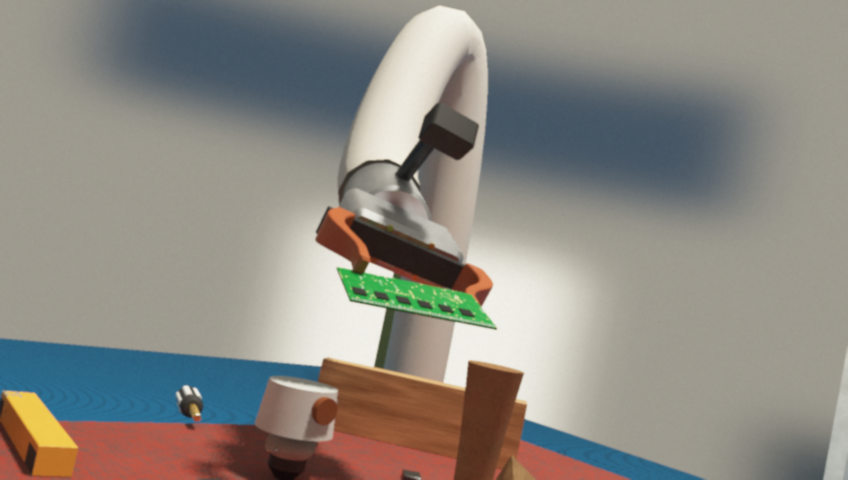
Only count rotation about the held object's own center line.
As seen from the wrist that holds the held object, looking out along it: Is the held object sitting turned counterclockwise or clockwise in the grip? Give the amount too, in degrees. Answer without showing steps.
9.7° clockwise
